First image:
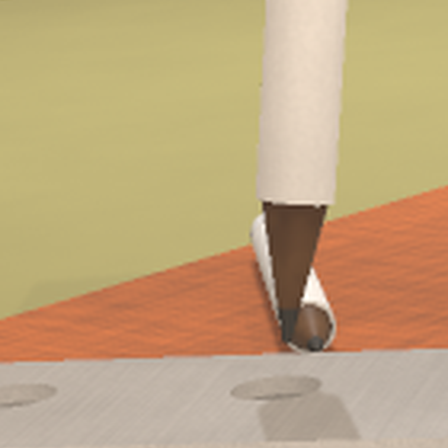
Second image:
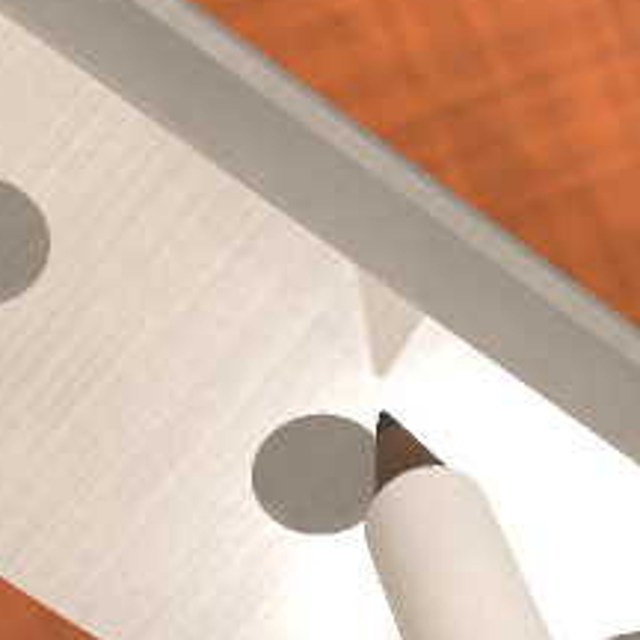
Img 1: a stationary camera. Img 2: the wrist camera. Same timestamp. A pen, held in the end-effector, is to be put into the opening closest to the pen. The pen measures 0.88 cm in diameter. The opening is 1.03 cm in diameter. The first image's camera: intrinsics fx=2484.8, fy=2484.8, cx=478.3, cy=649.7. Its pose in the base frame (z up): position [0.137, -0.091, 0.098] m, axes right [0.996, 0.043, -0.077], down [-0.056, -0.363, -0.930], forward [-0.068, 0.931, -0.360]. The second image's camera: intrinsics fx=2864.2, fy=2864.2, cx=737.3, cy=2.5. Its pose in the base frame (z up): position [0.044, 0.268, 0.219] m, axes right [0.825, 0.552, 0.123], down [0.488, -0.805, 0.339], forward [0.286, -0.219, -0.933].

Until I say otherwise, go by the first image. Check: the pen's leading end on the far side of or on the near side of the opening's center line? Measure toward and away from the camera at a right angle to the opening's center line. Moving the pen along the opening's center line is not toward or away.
far side

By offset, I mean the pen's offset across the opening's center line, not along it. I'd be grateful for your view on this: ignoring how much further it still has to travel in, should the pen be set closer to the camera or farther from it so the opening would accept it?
closer

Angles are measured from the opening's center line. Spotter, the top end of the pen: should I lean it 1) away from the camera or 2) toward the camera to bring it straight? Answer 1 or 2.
2

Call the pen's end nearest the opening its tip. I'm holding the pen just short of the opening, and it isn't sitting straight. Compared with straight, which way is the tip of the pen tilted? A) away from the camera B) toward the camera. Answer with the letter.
B

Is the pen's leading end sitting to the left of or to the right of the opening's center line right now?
right

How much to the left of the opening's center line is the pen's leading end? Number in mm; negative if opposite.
-1.7

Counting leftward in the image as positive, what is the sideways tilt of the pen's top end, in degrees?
-9°

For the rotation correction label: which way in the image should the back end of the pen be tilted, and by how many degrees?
Left, 9°
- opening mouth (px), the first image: (276, 387)
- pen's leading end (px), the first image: (286, 342)
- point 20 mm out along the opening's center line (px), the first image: (256, 208)
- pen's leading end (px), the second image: (383, 416)
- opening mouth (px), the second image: (320, 475)
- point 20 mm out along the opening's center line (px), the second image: (317, 619)
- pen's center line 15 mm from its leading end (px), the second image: (425, 516)
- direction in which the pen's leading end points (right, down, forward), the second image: [-0.30, -0.33, 0.90]
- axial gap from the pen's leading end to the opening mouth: 3.1 mm
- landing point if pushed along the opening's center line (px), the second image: (382, 396)
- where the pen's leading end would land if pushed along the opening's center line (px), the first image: (289, 369)

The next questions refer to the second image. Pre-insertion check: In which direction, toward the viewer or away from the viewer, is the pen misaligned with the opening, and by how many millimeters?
Toward the viewer, 6.5 mm

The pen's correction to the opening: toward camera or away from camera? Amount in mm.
Away from camera, 6.5 mm.
